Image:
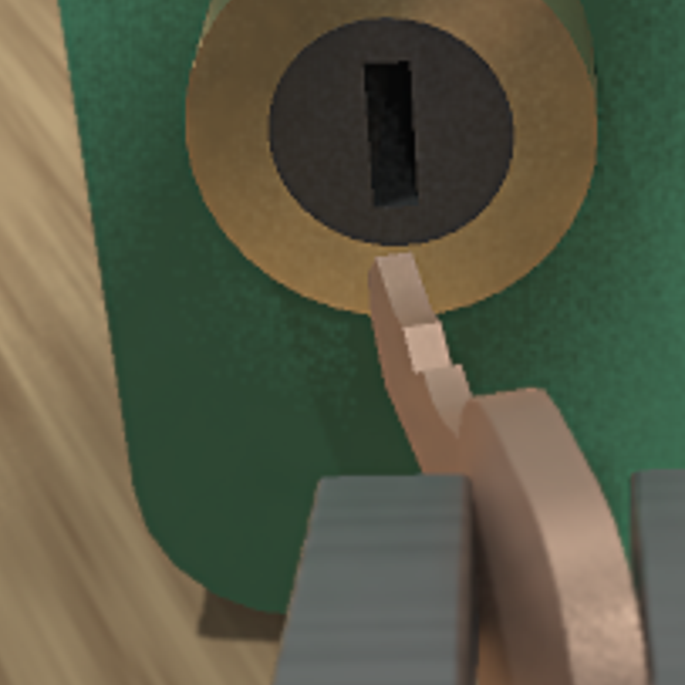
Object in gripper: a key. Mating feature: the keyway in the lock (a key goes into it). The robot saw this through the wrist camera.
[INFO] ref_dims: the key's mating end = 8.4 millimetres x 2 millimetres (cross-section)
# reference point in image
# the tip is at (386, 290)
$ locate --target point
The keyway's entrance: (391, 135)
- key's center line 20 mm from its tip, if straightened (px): (366, 490)
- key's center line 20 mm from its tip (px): (472, 478)
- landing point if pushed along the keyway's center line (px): (394, 208)
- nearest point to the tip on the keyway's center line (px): (382, 215)

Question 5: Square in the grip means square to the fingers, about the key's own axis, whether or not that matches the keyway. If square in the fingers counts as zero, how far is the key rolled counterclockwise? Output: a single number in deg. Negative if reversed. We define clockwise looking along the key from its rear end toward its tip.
0
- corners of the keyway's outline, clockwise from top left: (363, 62), (410, 60), (418, 205), (373, 206)
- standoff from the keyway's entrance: 10.0 mm
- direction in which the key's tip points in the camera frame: [-0.26, -0.58, 0.77]

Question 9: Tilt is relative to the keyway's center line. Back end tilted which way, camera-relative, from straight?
Toward the camera.

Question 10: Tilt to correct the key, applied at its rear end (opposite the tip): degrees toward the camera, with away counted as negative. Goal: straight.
-3°

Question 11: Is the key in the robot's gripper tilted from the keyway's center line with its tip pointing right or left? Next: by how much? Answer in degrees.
15° left

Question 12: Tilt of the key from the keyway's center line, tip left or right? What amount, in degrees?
15° left

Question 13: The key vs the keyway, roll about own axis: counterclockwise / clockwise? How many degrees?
0°

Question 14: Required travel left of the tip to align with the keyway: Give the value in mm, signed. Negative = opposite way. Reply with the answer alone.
0.6

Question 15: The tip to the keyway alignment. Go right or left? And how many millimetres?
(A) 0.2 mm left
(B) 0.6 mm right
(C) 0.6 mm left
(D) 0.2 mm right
C

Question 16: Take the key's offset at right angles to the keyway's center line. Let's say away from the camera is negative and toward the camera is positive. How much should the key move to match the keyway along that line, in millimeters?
+4.6 mm
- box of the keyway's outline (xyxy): [363, 60, 418, 206]
